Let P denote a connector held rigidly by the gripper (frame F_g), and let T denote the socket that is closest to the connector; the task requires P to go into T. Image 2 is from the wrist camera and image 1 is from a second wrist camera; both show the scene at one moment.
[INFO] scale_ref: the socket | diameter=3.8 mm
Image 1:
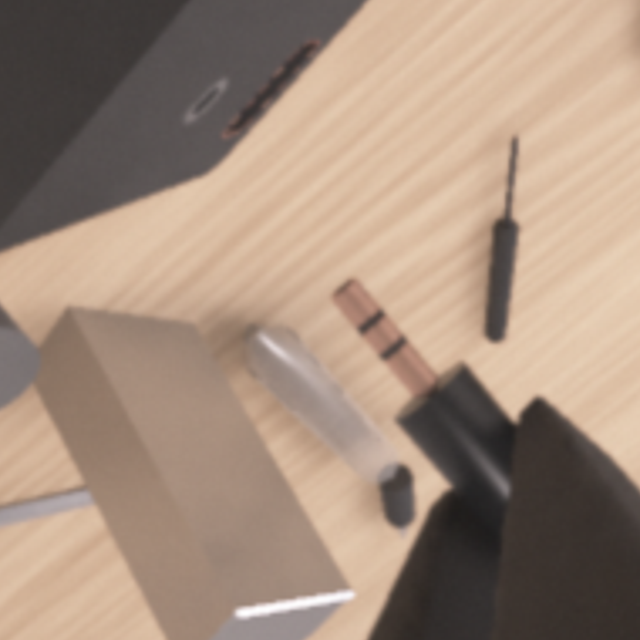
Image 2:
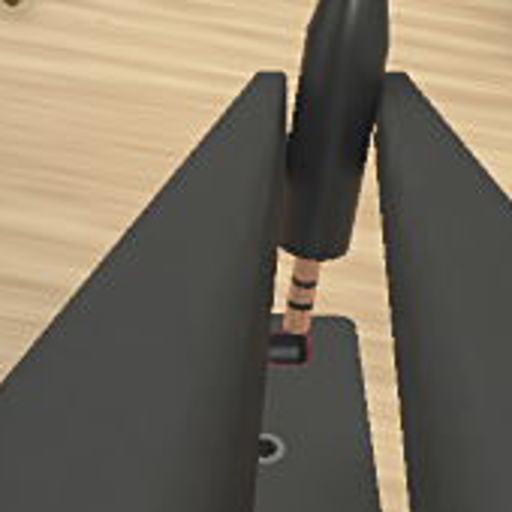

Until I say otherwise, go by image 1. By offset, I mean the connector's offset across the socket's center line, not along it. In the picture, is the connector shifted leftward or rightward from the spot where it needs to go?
It's shifted leftward.
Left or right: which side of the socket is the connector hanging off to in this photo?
left
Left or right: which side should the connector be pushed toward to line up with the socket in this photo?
right
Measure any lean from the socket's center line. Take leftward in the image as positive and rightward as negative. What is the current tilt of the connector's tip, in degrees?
-5°
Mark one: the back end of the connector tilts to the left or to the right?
left
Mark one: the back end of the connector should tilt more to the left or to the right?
right
